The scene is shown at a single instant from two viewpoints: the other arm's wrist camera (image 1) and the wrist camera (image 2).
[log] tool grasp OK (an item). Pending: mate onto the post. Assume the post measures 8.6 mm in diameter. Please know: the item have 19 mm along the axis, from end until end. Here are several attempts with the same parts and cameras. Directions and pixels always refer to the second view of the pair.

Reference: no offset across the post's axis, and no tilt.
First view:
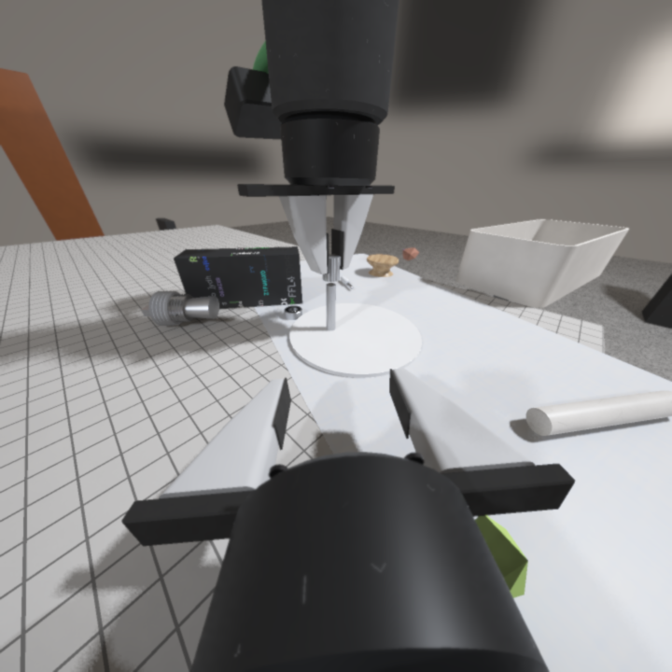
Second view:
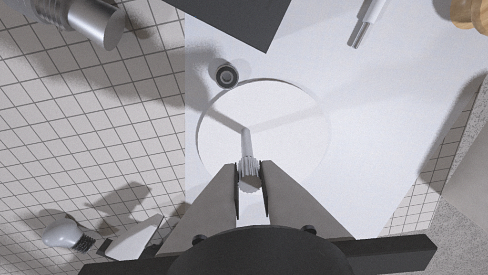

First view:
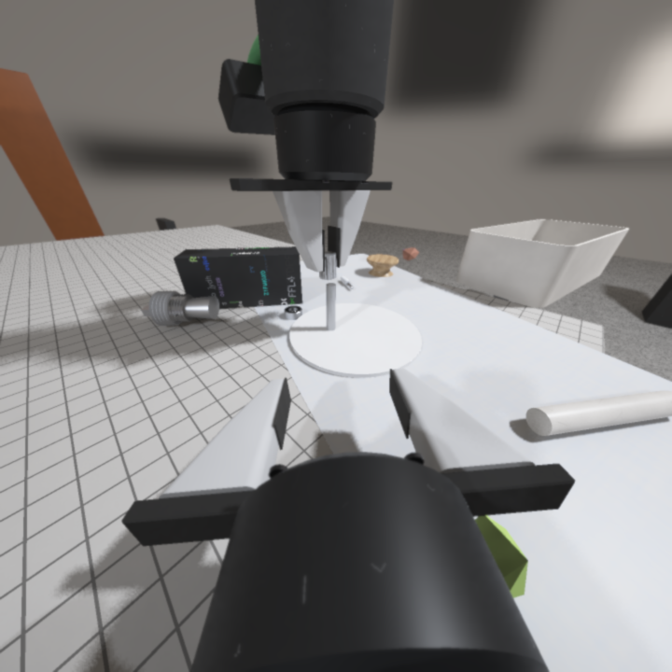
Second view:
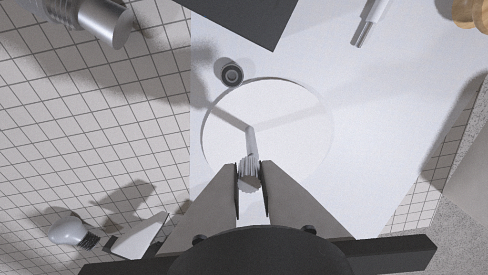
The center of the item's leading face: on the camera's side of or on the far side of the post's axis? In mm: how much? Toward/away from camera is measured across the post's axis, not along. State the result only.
0.0 mm
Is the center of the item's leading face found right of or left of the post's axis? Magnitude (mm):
3.3 mm left
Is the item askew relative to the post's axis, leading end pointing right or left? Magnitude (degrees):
4 deg right

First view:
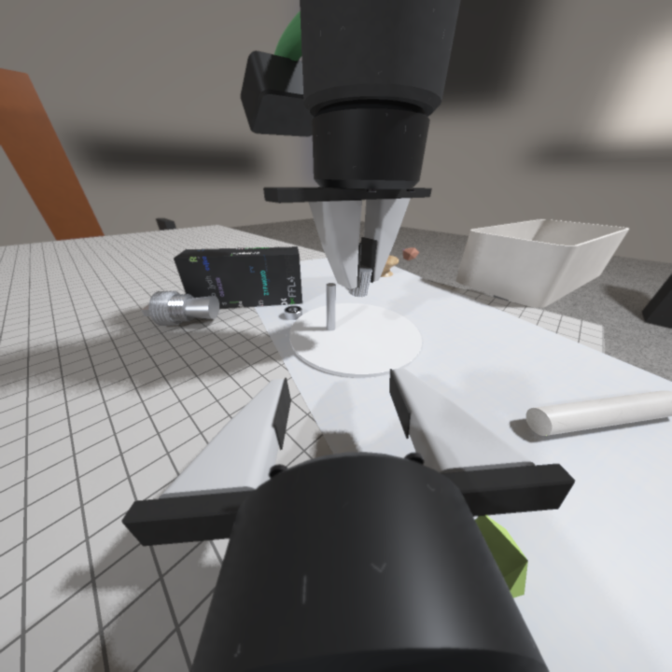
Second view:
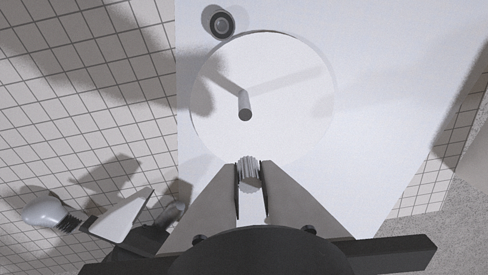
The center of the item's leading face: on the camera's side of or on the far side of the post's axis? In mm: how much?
34.2 mm to the far side
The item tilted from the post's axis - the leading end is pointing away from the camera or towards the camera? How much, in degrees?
5 deg towards
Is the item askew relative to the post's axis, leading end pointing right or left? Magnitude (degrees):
2 deg left

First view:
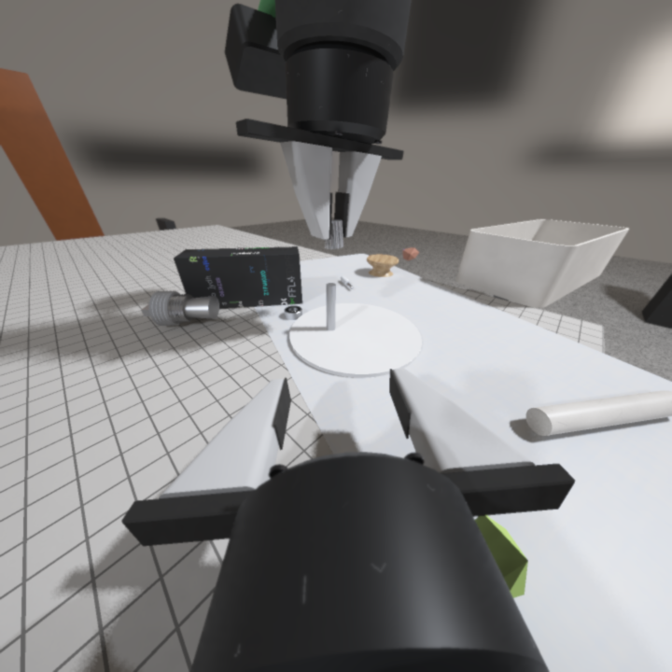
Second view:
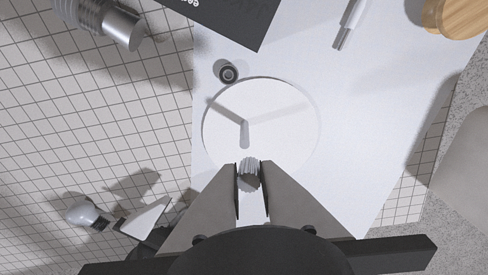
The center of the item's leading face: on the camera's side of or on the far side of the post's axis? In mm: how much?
0.5 mm to the camera's side
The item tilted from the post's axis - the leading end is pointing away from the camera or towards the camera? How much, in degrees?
4 deg away
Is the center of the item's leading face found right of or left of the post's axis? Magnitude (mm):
3.7 mm right
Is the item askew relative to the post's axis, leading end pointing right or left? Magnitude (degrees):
5 deg right

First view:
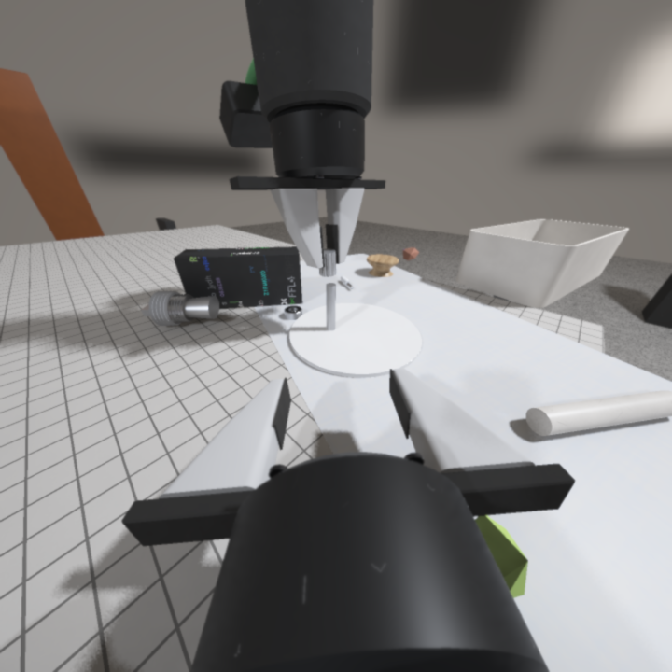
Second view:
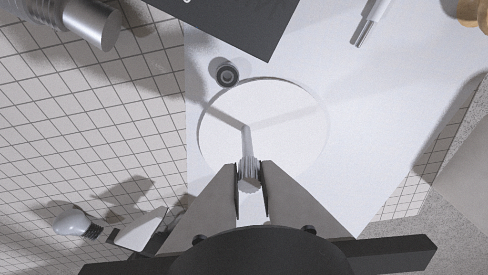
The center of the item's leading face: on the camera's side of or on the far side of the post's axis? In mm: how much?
4.5 mm to the camera's side
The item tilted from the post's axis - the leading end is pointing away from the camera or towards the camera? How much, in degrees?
0 deg
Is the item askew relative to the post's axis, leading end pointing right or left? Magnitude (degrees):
4 deg right

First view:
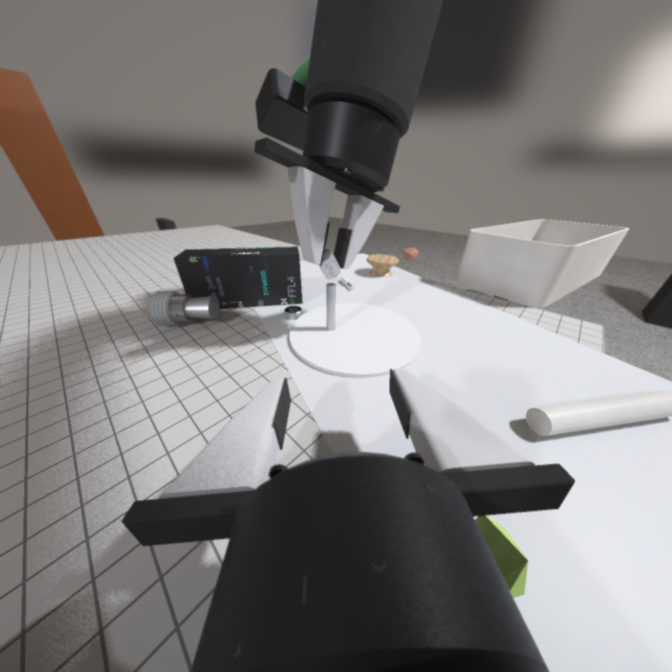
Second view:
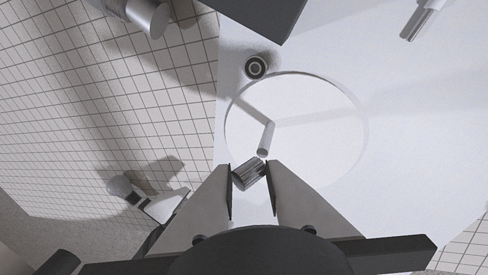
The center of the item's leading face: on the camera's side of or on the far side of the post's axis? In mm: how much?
2.5 mm to the far side
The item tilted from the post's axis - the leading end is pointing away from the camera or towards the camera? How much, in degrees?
14 deg towards
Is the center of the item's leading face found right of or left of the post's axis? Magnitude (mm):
0.6 mm right
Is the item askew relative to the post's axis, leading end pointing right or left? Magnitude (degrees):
32 deg right
